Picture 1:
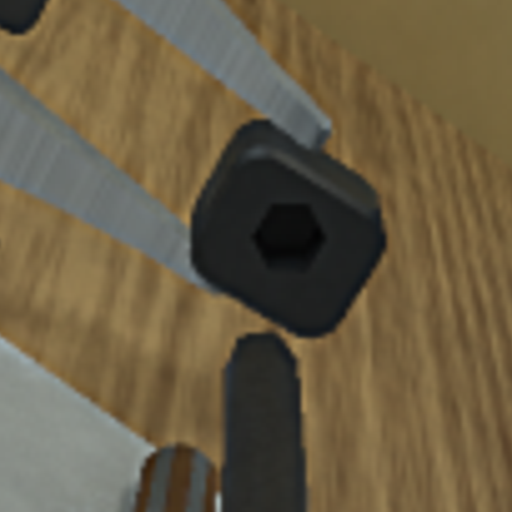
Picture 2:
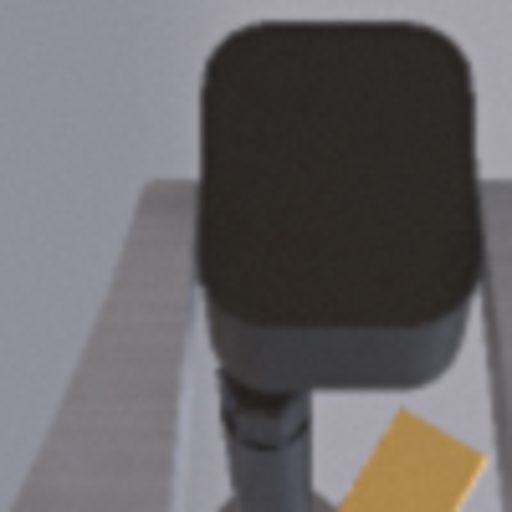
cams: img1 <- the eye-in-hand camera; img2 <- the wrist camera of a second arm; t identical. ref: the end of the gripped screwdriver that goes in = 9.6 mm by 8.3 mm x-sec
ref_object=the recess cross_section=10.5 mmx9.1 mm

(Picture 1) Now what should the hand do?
Roll the gripped screwdriver 8° clockwise, as seen from its tail end. Move the gripped screwdriver 4.5 mm right and 6.3 mm closer to the camera. Then slide it straight in.
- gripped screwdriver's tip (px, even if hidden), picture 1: (261, 363)
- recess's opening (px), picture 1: (289, 238)
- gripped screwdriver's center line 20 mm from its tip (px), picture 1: (262, 423)
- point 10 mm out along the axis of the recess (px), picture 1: (290, 261)
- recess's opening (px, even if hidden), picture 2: (350, 256)
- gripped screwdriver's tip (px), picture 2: (263, 374)
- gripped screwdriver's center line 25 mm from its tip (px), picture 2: (269, 445)
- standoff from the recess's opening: 30.4 mm
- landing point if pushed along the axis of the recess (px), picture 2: (255, 258)
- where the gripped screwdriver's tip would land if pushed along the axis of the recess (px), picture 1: (259, 286)
